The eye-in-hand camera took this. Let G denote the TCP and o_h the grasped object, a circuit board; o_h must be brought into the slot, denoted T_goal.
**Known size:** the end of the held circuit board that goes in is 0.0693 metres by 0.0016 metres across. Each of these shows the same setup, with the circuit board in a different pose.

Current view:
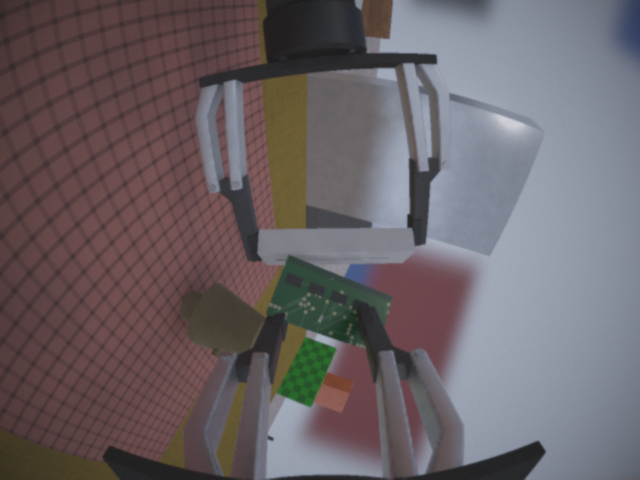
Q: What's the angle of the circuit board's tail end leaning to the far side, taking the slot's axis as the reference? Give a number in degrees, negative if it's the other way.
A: -1.8
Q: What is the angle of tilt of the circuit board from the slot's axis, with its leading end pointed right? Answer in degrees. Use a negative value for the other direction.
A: +19.8
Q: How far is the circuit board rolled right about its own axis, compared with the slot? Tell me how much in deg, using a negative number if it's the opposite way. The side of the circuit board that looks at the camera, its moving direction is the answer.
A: +15.5
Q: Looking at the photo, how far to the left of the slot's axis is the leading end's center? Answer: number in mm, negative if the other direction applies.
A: -7
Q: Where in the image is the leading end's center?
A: (343, 276)
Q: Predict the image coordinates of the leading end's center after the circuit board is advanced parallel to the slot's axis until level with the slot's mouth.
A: (342, 256)
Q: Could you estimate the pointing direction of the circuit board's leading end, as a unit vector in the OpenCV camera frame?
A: [0.33, -0.89, 0.31]
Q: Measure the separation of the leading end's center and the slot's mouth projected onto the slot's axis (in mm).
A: 12 mm

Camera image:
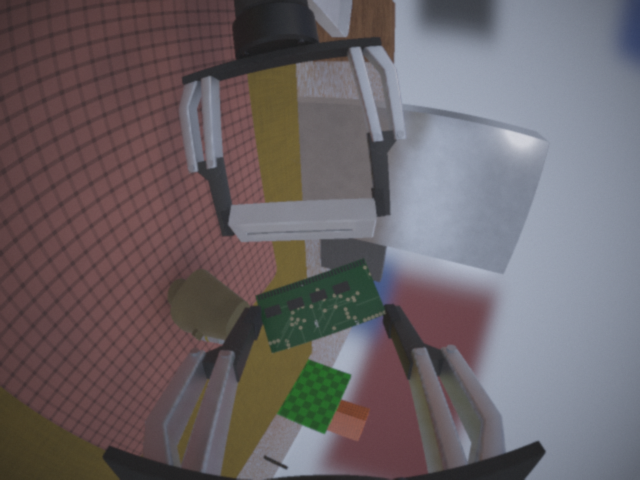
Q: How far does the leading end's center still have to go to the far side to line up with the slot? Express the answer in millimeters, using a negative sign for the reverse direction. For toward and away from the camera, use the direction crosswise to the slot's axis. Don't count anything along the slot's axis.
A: +4
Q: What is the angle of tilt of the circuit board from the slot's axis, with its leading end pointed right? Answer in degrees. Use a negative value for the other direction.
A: -18.5
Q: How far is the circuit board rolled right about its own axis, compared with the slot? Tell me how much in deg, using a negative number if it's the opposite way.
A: -0.3
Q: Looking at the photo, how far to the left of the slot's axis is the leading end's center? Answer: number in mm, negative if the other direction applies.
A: -8
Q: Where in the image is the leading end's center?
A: (309, 277)
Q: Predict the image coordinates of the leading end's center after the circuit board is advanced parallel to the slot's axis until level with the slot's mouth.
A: (310, 229)
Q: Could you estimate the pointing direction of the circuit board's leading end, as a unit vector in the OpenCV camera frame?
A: [-0.32, -0.86, 0.40]
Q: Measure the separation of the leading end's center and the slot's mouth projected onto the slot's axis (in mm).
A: 32 mm
